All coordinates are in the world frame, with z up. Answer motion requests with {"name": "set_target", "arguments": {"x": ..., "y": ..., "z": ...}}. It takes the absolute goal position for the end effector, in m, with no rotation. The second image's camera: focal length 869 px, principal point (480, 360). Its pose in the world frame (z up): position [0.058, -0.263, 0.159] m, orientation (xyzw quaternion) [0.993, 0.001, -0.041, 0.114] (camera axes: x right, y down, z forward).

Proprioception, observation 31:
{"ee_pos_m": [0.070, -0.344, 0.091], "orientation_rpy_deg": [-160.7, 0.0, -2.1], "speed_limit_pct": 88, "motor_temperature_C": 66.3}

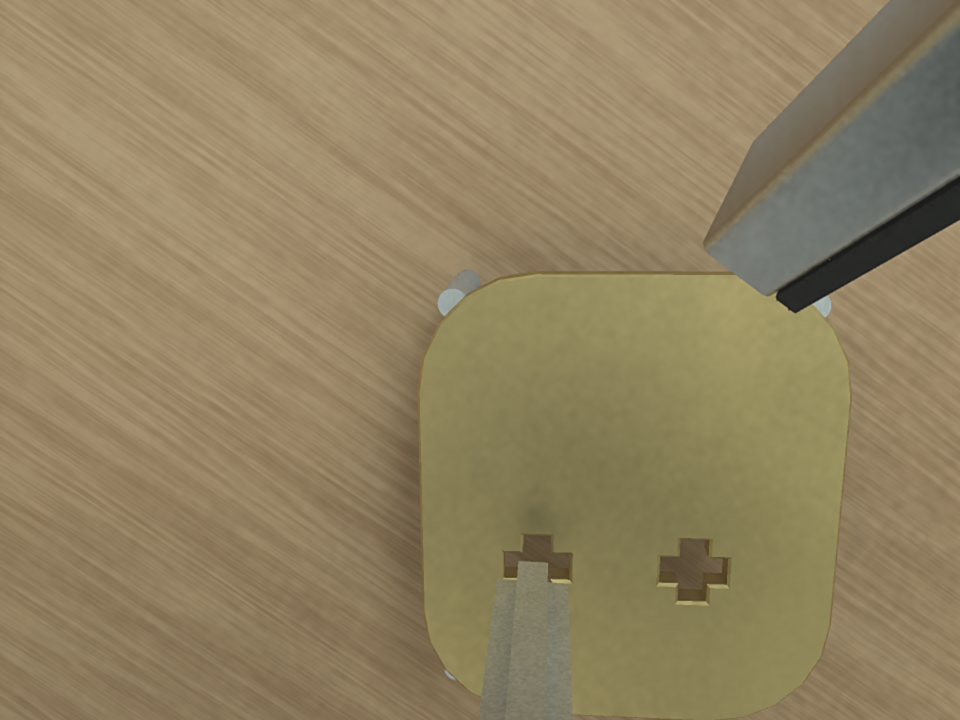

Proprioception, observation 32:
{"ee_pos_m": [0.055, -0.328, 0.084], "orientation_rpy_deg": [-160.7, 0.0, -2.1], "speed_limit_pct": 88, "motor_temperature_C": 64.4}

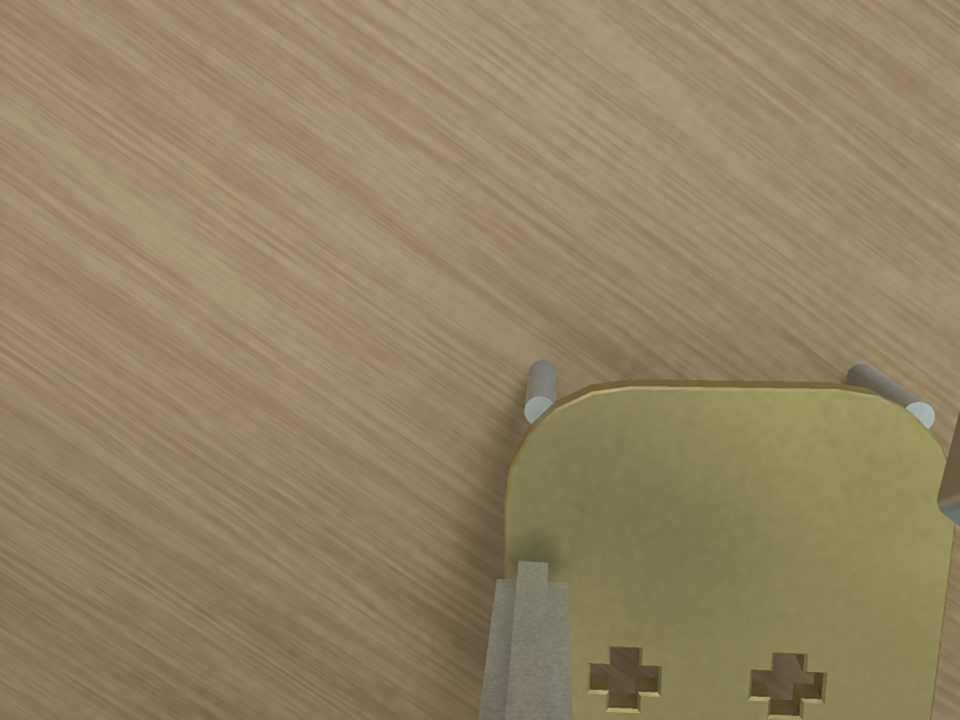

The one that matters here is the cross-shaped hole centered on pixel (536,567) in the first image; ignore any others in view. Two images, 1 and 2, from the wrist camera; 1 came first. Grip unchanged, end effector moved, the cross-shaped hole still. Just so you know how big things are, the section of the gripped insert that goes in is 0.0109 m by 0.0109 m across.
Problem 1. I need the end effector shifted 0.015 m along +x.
{"name": "set_target", "arguments": {"x": 0.070, "y": -0.328, "z": 0.084}}

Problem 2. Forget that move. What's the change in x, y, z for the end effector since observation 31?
[-0.015, 0.016, -0.007]
